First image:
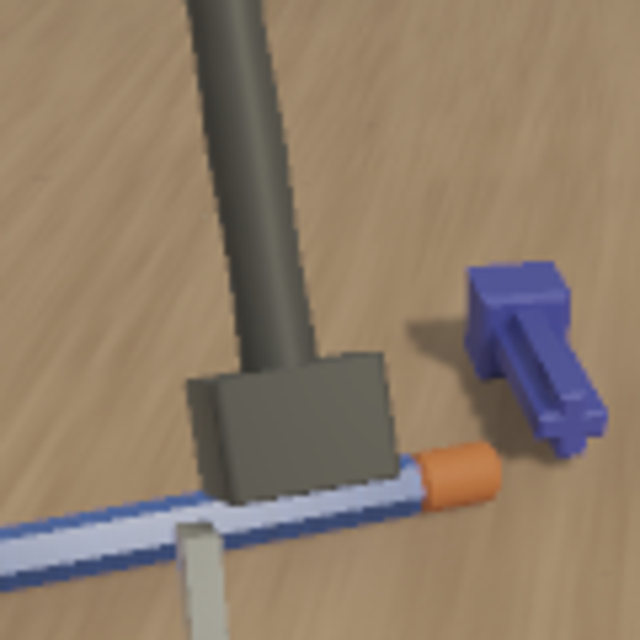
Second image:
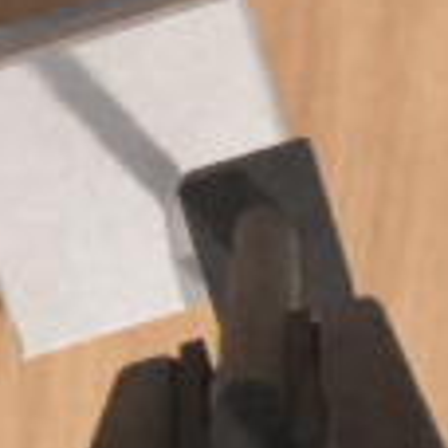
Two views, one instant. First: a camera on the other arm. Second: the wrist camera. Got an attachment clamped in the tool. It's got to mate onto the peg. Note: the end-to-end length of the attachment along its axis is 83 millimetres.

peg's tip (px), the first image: (196, 529)
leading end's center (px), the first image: (298, 487)
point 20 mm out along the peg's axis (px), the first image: (172, 259)
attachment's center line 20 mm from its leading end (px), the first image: (257, 222)
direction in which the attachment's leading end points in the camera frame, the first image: [0.17, 0.97, 0.16]
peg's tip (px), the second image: (191, 280)
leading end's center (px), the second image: (267, 229)
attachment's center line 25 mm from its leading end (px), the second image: (264, 273)
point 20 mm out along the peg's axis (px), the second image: (203, 345)
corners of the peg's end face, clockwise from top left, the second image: (170, 260), (197, 252), (212, 300), (185, 308)
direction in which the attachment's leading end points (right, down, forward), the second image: [0.04, -0.15, 0.99]
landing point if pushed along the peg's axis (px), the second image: (265, 225)
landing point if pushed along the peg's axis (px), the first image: (300, 506)
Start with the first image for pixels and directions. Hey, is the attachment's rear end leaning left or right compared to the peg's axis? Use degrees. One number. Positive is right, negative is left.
-4
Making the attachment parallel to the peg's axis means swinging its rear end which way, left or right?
right
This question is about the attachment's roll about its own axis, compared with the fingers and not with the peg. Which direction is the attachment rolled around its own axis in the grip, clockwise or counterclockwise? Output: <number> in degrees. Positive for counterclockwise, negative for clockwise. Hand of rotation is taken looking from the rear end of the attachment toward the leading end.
0
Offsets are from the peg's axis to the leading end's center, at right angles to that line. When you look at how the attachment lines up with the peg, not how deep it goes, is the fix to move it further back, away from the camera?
No
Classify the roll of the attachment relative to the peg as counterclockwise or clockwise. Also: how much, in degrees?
0 deg
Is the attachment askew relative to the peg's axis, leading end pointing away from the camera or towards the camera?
towards
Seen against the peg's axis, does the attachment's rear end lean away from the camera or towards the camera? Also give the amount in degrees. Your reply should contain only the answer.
8 deg away
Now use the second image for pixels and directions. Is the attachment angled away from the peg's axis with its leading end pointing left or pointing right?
right
